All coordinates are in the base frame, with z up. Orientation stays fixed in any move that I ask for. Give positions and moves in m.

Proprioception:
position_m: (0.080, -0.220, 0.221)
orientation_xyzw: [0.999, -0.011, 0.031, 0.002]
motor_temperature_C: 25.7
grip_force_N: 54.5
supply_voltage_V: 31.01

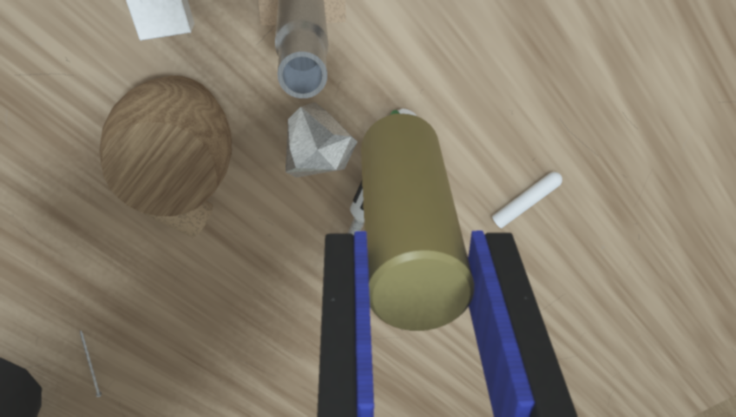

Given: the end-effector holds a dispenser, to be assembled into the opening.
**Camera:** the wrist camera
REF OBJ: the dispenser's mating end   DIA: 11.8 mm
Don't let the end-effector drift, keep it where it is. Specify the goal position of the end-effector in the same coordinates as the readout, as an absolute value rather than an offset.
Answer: (0.080, -0.220, 0.221)
